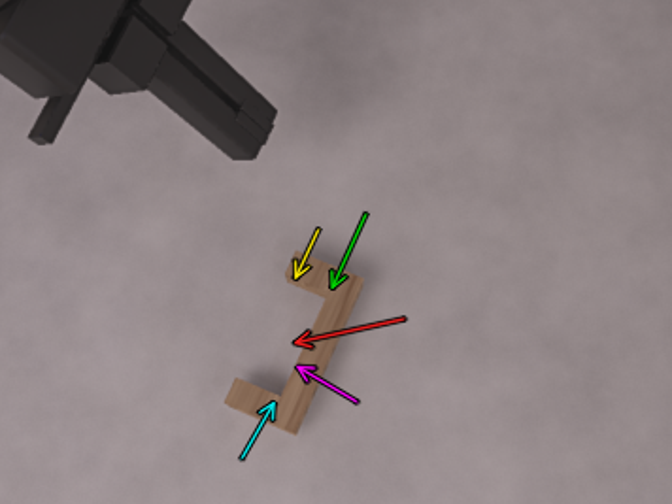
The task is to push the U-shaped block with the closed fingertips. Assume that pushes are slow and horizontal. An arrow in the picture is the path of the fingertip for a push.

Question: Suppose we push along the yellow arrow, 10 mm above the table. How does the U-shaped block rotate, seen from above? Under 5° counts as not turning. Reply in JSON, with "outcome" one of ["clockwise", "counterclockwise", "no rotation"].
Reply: {"outcome": "counterclockwise"}
